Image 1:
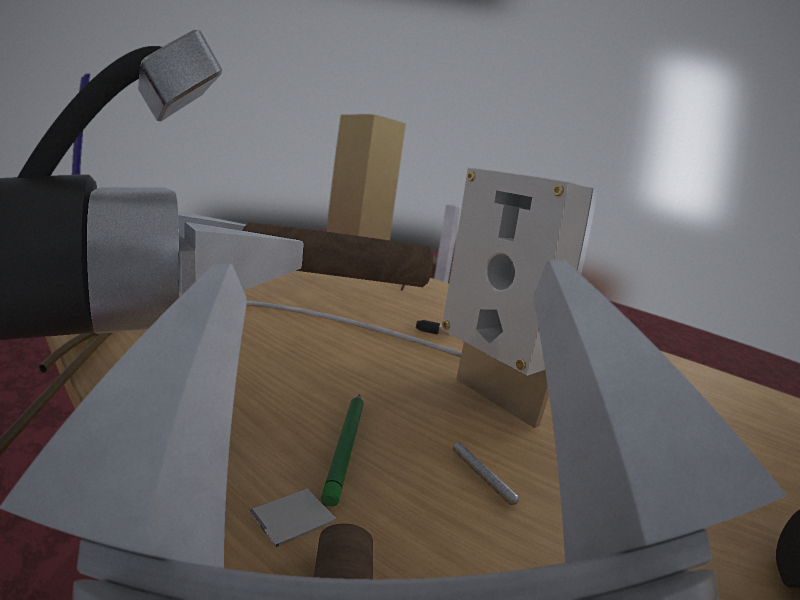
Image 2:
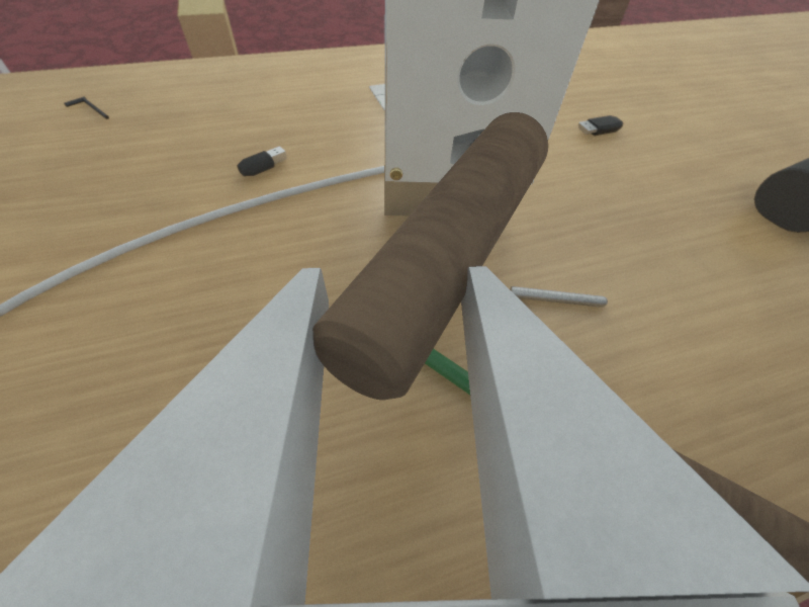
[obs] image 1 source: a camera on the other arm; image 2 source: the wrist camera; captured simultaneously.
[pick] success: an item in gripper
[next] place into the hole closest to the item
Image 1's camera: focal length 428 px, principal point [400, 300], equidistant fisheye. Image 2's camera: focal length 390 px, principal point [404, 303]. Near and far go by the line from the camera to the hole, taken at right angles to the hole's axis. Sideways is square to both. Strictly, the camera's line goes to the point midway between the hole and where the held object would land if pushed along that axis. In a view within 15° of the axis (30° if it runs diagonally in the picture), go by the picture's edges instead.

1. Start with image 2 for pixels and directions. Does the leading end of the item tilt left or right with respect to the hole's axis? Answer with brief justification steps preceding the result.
Leading end at [515, 144]
50 mm back along its center line: [454, 229]
If it were straight, that would be at [554, 253]
The difference has a component of 84.7 px left
At about 4.08 px/mm, that's 84.7 / 4.08 = 20.8 mm
Its rear end leans asin(20.8 / 50) = 25° that way, so its leading end points right
=> Right

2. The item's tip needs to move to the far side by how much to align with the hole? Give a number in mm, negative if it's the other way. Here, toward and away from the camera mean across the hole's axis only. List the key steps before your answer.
Image 2: leading end at [515, 144], hole at [486, 76]
Image 1: leading end at [428, 267], hole at [499, 272]
Let g be the gap along the axis, d the offset away from image 2's camera, and s the offset to the right in image 2
s ≈ 2.1 mm
In image 2 it looks 22.5 mm out along the axis: 0.43 g + 0.9 d - 0.01 s = 22.5
In image 1 it looks 36.8 mm out along the axis: 0.64 g - 0.19 d - 0.74 s = 36.8
Solving: g = 59.0 mm, d = -3.2 mm
=> 3.2

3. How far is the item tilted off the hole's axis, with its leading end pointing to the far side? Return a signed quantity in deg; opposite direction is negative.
18
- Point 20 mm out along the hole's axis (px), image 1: [477, 272]
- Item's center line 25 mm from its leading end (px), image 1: [381, 260]
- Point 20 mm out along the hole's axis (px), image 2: [493, 98]
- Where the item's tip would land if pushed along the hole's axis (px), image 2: [488, 66]
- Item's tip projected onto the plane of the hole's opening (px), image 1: [501, 266]

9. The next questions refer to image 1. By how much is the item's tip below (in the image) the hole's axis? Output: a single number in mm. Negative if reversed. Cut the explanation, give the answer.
-3.5

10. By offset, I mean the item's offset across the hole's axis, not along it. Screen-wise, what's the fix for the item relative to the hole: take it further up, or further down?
Take it further down on the screen.
